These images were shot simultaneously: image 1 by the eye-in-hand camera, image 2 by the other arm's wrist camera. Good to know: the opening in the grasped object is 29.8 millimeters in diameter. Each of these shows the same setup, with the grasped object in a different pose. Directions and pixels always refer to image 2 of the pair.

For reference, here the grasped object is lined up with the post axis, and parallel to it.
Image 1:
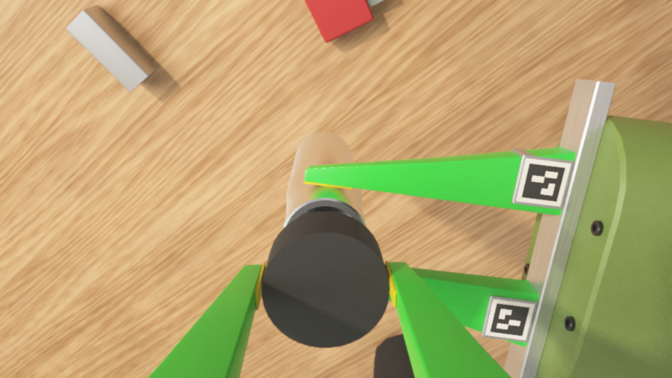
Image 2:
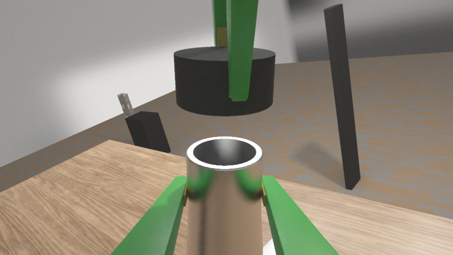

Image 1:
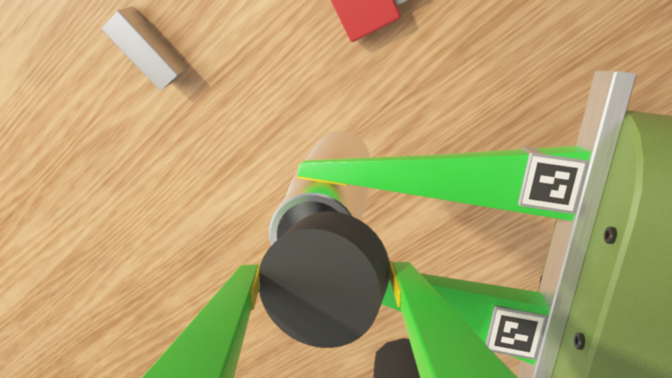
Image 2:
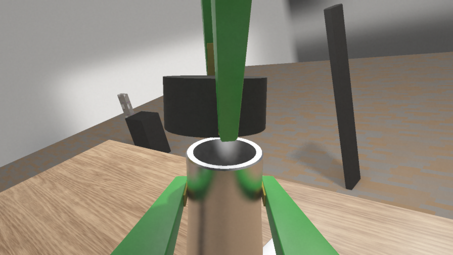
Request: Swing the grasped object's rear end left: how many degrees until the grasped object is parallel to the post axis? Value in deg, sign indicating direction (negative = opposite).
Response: 1

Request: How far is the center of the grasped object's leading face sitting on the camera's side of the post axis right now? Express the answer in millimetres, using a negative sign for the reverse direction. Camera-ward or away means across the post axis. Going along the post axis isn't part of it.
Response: 8.1

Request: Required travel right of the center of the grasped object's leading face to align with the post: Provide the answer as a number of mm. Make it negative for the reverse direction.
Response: 3.3
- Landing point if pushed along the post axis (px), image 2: (215, 160)

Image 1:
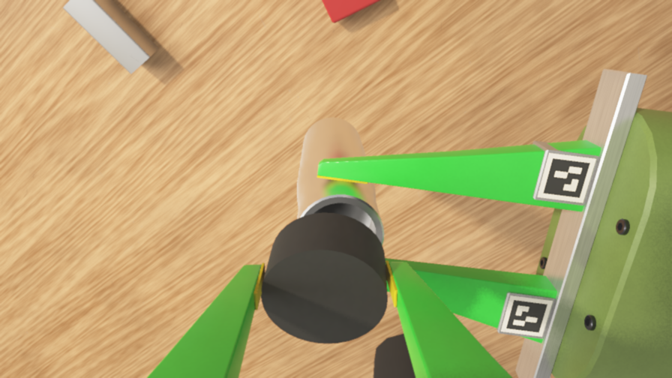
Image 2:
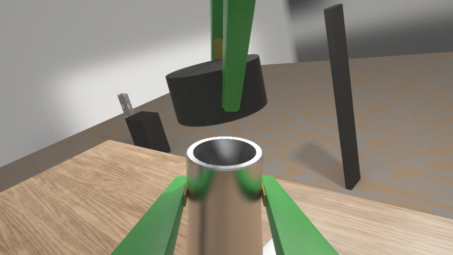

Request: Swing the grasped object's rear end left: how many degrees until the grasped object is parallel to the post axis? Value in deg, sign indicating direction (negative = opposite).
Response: -12

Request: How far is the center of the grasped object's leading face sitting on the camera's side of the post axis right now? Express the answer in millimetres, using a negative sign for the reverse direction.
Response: -4.0

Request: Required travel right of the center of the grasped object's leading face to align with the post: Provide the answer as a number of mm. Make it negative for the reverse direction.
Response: 0.8
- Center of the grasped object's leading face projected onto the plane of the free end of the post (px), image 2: (222, 146)
